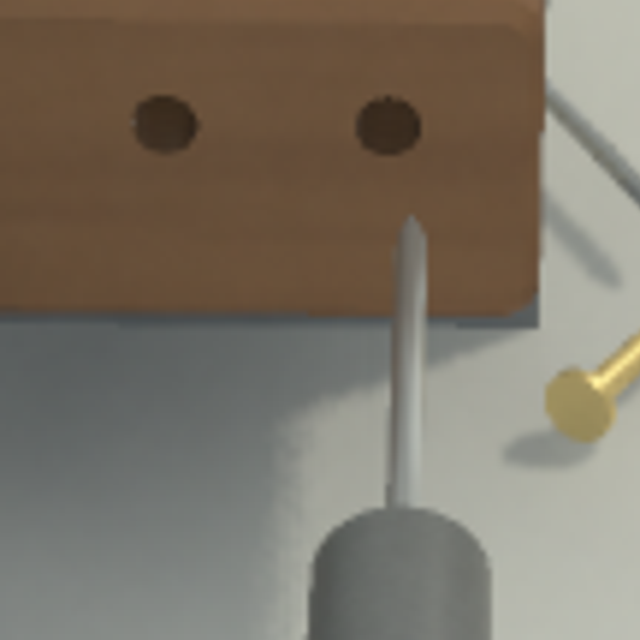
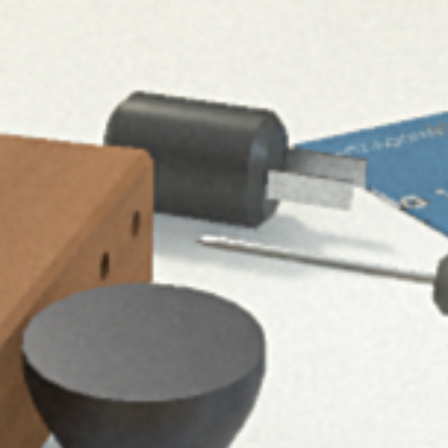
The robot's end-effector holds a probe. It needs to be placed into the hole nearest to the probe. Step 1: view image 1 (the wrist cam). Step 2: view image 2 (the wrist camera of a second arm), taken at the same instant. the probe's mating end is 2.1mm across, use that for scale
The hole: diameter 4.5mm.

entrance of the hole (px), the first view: (387, 126)
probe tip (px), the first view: (411, 216)
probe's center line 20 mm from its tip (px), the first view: (406, 383)
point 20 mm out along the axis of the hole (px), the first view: (381, 270)
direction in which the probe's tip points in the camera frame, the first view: [-0.01, -0.55, 0.84]
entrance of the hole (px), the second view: (135, 224)
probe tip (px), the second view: (193, 239)
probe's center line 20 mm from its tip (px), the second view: (318, 260)
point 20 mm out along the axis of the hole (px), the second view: (260, 240)
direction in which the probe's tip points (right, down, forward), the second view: [-0.97, -0.18, 0.17]
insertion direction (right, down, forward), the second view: [-0.97, -0.15, 0.19]
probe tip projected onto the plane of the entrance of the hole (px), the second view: (139, 232)
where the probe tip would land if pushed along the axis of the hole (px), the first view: (413, 154)
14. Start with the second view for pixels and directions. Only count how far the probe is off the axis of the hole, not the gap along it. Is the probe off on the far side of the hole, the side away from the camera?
Yes
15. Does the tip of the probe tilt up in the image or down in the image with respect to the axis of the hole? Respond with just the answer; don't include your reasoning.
up
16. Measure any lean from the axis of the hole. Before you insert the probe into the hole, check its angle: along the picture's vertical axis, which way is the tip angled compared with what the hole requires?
Up
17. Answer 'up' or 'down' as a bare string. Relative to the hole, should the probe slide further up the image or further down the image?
up
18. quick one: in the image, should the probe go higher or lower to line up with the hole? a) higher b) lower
a
